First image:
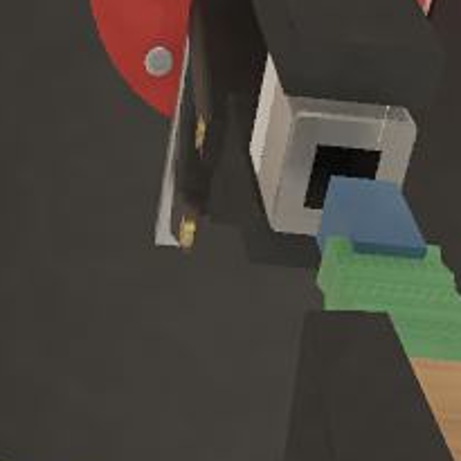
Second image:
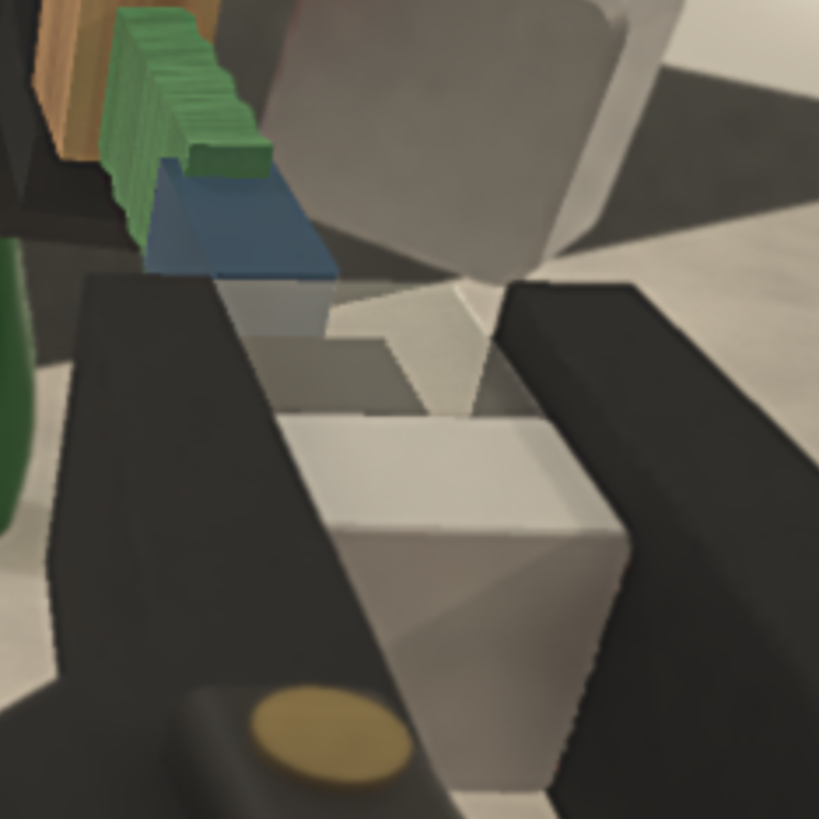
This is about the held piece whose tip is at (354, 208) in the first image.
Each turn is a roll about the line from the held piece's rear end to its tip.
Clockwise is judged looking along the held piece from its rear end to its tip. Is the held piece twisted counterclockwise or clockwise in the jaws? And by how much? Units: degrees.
4.4 degrees clockwise
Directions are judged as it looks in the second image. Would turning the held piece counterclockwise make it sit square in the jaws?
no
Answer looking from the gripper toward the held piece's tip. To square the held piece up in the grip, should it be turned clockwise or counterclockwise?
counterclockwise
